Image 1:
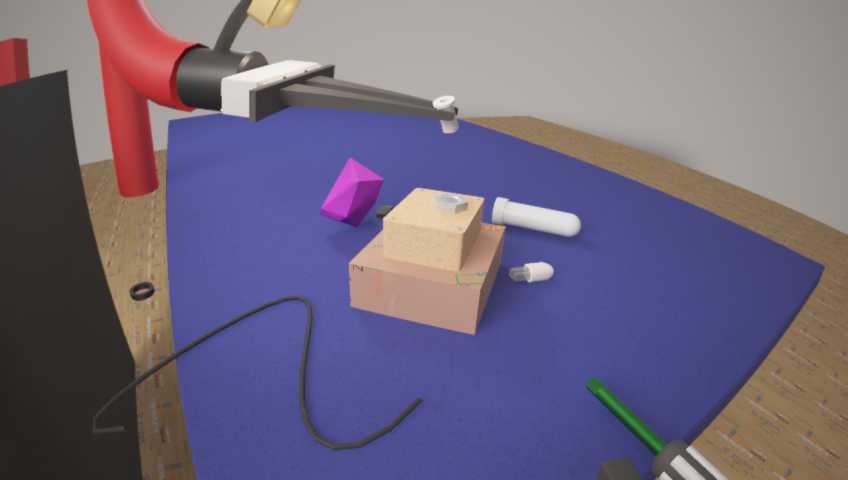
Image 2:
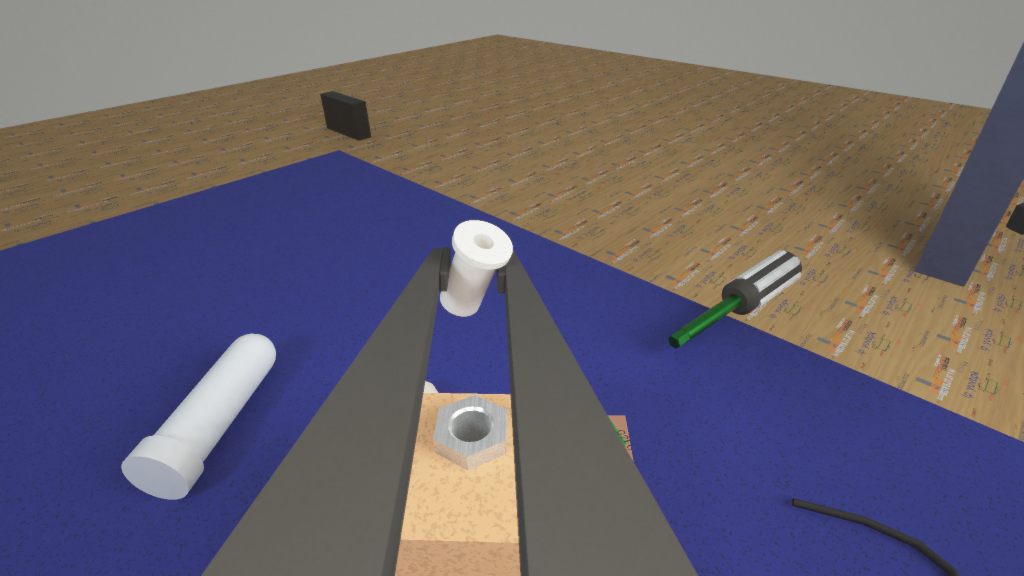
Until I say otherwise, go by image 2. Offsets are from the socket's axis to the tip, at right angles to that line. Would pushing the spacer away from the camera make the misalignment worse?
No

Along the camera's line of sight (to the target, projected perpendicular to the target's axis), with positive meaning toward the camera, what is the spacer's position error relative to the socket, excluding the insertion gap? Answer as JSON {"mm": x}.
{"mm": 3.2}

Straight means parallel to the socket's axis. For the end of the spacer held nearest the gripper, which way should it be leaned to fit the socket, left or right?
left

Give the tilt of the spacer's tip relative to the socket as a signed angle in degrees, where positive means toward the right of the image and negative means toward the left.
-18°

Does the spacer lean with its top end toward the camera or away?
toward

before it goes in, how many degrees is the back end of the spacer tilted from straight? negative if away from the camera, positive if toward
+15°
